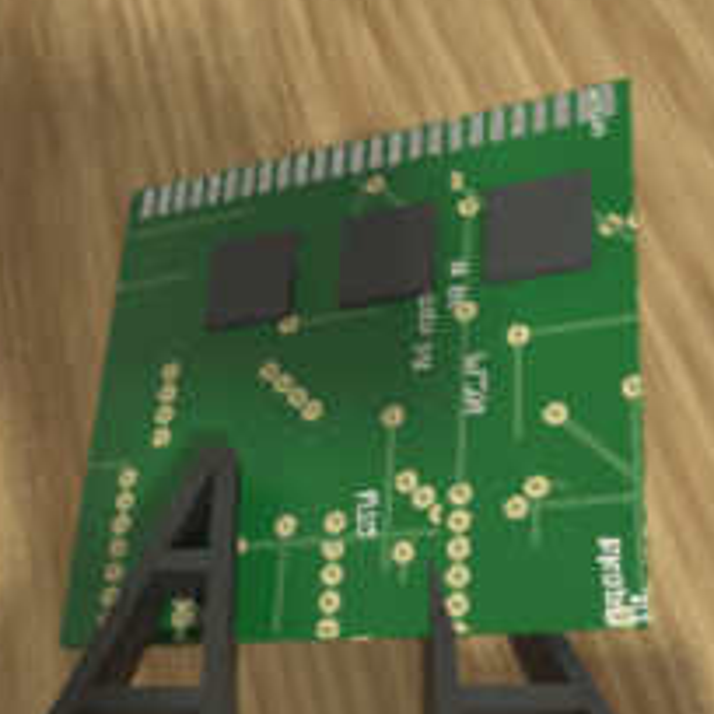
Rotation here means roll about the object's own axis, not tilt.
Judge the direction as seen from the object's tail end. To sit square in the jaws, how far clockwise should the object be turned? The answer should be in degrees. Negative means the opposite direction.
23
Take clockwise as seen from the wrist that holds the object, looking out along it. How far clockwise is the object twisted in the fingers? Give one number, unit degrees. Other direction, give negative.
-23
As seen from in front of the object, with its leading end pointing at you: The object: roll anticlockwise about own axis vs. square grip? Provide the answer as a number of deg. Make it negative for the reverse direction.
-23
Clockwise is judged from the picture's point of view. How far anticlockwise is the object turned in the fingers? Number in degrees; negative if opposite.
23
